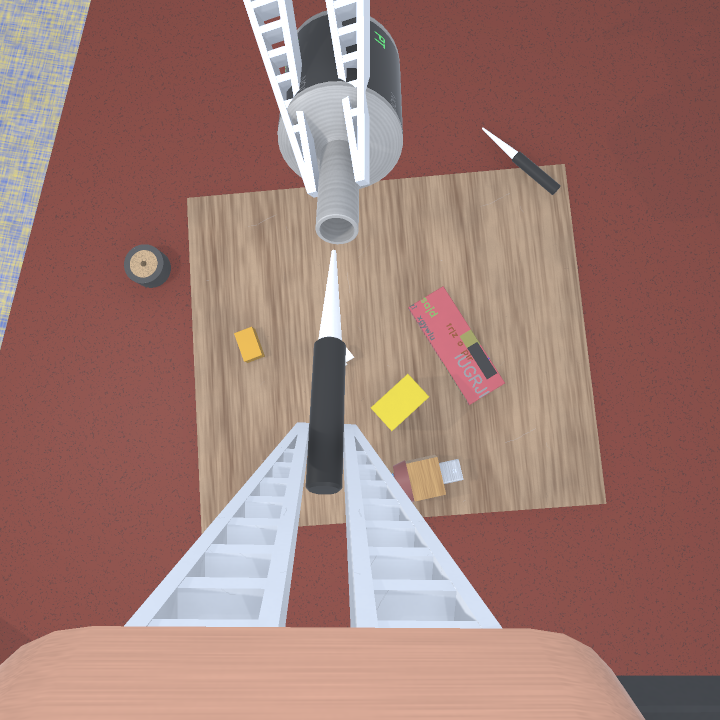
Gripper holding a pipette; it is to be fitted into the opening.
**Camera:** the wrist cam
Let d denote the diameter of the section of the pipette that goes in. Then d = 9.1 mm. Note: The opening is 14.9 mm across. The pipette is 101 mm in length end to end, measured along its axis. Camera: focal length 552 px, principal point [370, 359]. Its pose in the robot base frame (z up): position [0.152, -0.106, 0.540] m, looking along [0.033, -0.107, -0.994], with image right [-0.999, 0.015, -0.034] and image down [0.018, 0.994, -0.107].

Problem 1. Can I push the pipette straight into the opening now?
Yes. It's lined up and straight, so slide it straight in.

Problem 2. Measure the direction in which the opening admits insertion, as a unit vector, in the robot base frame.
[0.00, -0.92, -0.40]

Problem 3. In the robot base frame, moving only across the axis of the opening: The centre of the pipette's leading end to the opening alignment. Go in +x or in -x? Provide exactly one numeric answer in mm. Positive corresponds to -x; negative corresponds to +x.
0.9

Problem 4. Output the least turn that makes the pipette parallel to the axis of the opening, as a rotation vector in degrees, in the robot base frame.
[0, 0, 0]

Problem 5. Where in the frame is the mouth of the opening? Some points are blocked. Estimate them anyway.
[337, 230]

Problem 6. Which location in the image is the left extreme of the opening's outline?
[319, 229]

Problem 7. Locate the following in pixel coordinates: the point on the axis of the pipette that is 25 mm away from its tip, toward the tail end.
[331, 300]

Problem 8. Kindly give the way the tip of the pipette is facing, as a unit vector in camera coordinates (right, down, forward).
[0.00, -0.87, 0.50]

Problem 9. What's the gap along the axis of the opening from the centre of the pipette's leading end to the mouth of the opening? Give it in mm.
11.5 mm

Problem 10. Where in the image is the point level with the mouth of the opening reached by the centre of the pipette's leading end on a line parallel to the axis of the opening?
[334, 230]

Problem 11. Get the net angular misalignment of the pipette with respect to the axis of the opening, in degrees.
0 degrees
